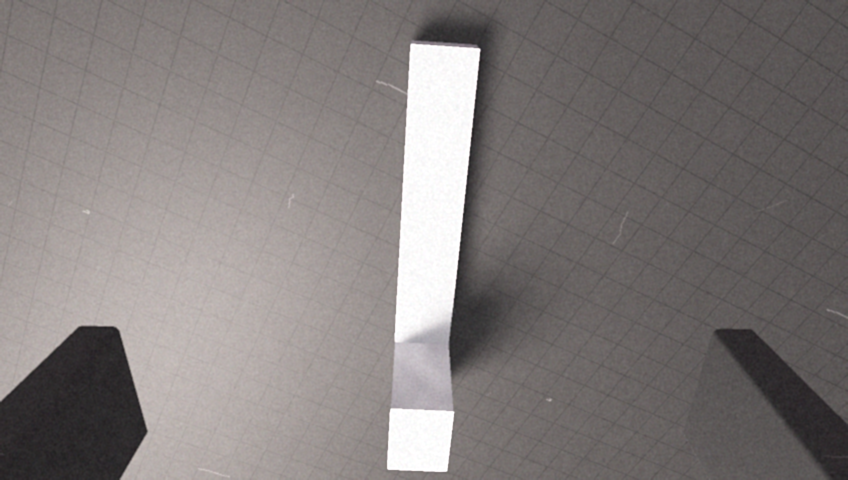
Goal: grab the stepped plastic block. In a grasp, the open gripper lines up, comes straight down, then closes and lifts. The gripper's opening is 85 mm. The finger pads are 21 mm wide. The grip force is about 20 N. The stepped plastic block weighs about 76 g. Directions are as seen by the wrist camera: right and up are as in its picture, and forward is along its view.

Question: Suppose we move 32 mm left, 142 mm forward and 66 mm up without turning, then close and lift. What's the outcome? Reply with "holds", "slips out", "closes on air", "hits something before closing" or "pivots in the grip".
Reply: hits something before closing

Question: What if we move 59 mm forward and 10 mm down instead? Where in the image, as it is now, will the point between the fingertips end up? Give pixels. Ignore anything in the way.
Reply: (418, 365)

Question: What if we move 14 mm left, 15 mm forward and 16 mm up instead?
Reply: (340, 275)

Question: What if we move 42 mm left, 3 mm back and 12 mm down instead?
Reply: (127, 475)

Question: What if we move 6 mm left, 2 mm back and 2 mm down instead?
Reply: (375, 399)

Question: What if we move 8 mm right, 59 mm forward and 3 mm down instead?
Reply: (453, 337)

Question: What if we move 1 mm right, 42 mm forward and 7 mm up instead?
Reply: (425, 307)

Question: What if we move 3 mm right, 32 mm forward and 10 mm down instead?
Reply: (434, 393)

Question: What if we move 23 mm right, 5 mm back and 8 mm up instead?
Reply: (577, 337)
